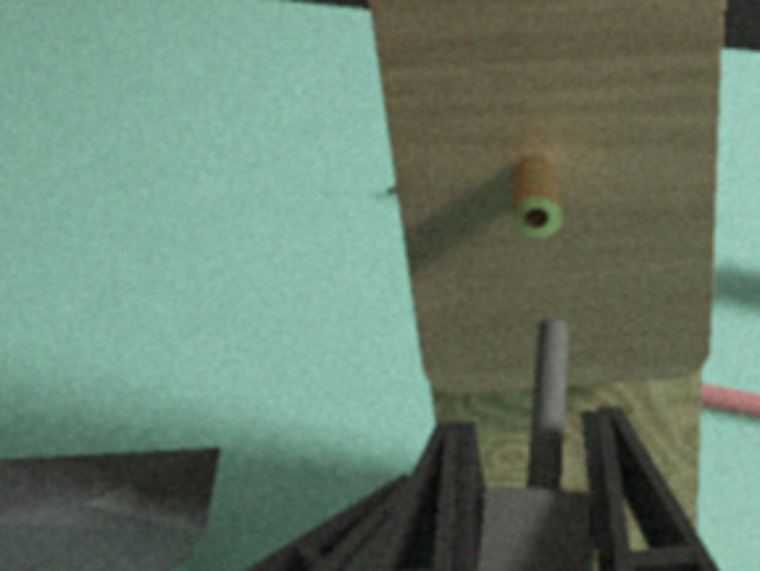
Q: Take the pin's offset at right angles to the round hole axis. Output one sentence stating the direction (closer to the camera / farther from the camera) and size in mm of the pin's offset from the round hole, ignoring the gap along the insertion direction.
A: The pin is 9.4 mm closer to the camera.

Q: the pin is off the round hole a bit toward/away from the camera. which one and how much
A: toward, 9.4 mm

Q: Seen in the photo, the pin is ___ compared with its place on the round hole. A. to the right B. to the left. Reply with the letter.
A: A

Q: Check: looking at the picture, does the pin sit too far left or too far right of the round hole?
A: Too far right

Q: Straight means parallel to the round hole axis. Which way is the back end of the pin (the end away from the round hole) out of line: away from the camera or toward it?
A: Away from the camera

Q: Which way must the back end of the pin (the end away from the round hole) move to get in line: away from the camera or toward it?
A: Toward it

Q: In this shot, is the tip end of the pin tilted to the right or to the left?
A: It's tilted to the right.

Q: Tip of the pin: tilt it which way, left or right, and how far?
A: 8° to the left
